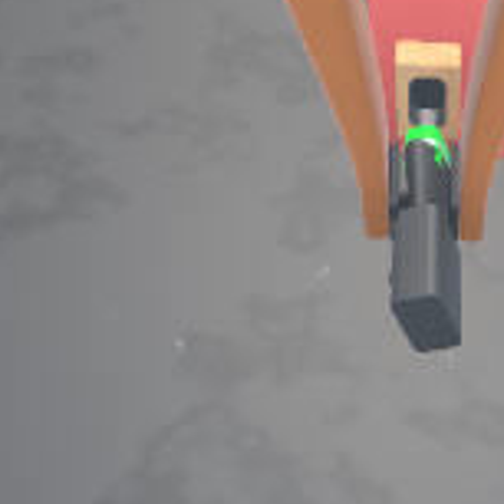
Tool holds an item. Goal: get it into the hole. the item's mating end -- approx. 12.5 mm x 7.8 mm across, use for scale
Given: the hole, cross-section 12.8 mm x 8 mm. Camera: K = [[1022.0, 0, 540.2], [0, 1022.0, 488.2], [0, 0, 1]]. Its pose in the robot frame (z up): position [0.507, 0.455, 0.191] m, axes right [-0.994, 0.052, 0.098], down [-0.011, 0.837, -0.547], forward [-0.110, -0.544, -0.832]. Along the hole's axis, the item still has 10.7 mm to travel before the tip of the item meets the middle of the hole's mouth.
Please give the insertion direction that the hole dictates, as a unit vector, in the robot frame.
[0.00, -1.00, 0.00]

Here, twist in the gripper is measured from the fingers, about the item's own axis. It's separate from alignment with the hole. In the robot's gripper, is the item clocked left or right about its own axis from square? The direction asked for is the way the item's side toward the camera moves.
left

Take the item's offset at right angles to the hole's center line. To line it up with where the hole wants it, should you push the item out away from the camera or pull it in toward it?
Pull in

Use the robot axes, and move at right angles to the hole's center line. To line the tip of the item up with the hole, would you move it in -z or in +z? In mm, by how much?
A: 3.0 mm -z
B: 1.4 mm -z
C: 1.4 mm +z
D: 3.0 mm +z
D

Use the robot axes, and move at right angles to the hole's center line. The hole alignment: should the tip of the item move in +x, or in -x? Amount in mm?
0.4 mm +x

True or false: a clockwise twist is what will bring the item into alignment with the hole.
True

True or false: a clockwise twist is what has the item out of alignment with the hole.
False

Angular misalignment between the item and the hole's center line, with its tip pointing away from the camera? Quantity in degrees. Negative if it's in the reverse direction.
-3

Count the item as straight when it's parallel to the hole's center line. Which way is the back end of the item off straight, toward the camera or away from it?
Away from the camera, by 3°.

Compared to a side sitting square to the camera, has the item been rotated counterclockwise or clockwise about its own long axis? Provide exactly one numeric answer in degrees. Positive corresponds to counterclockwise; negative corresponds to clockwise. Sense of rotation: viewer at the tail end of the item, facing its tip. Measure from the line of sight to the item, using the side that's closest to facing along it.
+20

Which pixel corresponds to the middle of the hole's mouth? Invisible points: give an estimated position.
(427, 103)

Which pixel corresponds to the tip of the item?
(429, 148)

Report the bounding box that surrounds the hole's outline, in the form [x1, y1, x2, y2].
[408, 76, 447, 129]

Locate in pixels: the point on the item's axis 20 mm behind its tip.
(428, 219)

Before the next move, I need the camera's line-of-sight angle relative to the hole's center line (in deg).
36

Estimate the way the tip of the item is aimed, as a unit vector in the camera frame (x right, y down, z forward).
[-0.05, -0.87, 0.50]

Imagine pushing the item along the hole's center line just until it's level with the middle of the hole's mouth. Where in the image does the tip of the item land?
(429, 115)

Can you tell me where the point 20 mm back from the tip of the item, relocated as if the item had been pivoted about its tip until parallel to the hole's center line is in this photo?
(428, 215)
